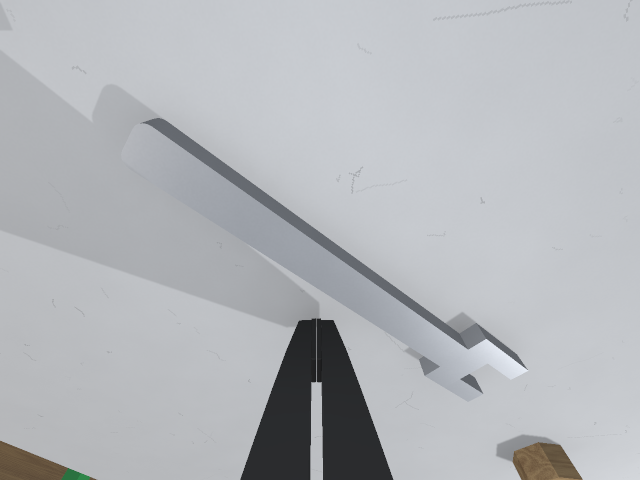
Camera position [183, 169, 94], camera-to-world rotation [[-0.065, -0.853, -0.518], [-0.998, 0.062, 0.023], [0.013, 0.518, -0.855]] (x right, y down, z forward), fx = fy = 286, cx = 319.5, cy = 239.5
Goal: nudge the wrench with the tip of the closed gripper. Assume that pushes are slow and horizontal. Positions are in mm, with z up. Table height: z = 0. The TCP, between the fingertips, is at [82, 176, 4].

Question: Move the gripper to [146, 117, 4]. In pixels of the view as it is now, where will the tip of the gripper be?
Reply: [480, 185]

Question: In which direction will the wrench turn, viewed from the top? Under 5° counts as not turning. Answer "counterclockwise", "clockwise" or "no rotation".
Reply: clockwise

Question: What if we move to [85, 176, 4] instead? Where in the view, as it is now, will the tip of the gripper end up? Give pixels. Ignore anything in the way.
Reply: [315, 324]

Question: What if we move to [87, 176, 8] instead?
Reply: [315, 327]

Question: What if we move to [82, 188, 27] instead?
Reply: [284, 378]

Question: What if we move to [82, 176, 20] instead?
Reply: [316, 359]
